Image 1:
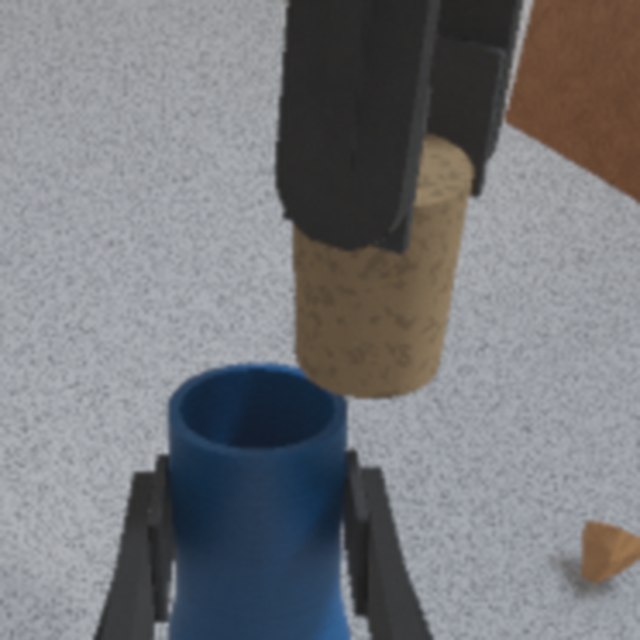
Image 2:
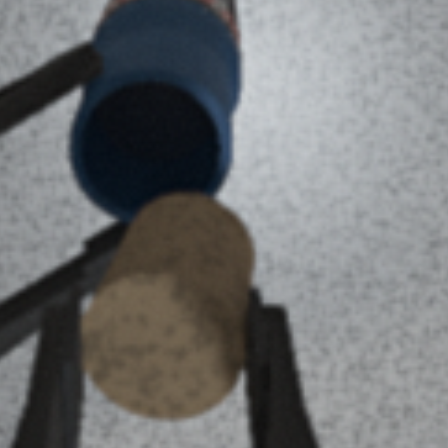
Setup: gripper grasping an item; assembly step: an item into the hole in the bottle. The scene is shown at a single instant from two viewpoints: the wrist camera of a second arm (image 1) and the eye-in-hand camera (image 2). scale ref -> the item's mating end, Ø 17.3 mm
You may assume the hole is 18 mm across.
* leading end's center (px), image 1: (367, 354)
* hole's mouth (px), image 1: (257, 406)
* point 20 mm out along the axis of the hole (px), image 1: (256, 248)
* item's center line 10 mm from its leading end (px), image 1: (373, 279)
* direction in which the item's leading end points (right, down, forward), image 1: [-0.02, 0.72, 0.69]
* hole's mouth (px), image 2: (150, 149)
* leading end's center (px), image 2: (190, 254)
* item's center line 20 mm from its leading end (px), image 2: (166, 331)
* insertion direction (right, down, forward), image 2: [-0.01, -0.44, 0.90]
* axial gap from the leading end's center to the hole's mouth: 7.6 mm
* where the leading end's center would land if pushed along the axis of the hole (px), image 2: (191, 233)
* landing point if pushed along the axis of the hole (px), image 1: (365, 411)

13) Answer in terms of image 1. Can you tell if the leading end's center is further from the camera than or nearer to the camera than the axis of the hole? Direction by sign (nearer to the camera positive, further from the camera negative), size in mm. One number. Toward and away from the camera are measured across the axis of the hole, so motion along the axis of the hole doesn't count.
0.6

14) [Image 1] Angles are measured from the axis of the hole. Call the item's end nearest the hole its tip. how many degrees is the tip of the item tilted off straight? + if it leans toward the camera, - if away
-7.8°

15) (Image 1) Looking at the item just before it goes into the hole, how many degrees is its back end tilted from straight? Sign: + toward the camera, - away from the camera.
+7.8°

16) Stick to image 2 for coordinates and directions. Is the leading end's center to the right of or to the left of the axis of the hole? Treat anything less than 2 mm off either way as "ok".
right

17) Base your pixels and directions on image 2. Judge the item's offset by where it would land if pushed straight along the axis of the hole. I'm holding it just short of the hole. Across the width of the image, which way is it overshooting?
To the right.
